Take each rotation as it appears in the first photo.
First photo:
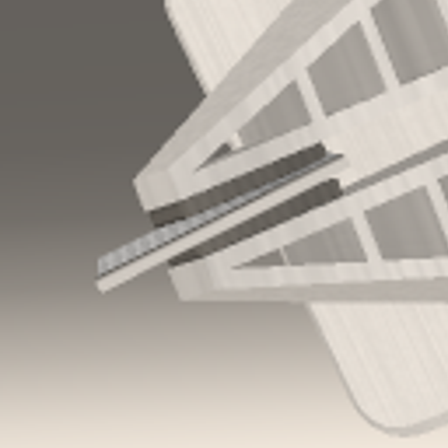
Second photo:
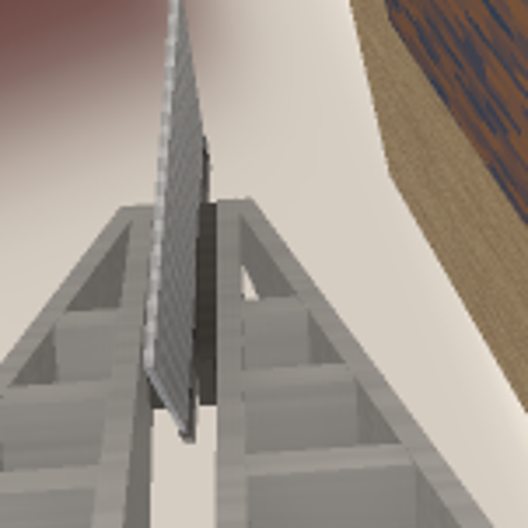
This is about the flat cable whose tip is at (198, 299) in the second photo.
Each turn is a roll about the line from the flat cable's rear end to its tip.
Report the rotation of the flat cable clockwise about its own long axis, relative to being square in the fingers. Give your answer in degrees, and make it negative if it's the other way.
-6

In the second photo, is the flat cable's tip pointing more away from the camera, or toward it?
away

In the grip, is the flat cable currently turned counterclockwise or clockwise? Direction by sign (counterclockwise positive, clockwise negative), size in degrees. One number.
6
